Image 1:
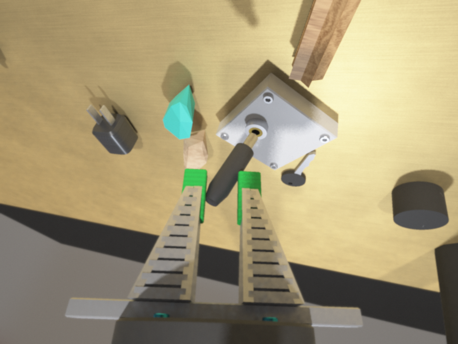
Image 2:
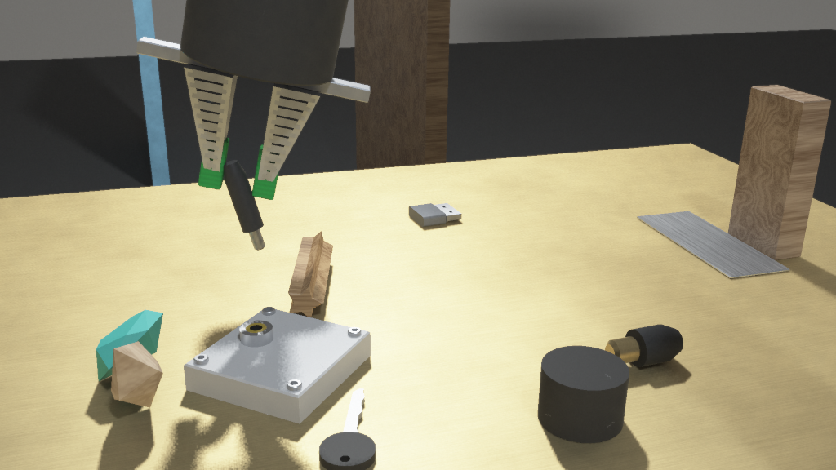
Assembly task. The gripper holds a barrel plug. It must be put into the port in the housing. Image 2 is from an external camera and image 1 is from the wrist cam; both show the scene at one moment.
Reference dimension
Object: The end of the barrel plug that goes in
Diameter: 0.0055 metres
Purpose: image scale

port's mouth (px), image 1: (255, 132)
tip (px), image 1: (254, 135)
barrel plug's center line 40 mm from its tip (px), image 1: (215, 194)
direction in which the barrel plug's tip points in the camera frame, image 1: [0.48, -0.73, 0.48]
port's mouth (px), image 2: (256, 327)
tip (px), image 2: (260, 248)
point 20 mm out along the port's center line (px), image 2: (253, 288)
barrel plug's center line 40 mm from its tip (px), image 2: (233, 171)
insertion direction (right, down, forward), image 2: [-0.01, 0.93, 0.37]
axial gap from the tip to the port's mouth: 27.3 mm
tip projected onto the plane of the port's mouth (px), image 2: (263, 299)
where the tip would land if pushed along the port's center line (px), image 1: (263, 100)

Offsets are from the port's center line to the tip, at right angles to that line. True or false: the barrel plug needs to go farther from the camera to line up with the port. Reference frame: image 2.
False

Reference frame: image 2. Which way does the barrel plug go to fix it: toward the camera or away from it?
Toward the camera, 29.1 mm.

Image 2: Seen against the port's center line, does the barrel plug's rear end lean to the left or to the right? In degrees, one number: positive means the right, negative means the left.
-15

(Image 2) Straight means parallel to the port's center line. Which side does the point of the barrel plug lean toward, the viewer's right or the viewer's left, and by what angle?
The viewer's right, 15°
